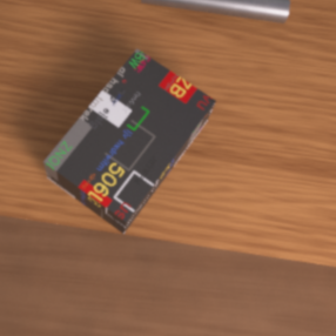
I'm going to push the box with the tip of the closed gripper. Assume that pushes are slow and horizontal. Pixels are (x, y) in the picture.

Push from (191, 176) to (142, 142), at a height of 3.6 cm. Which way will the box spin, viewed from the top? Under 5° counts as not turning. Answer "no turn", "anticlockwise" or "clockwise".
no turn
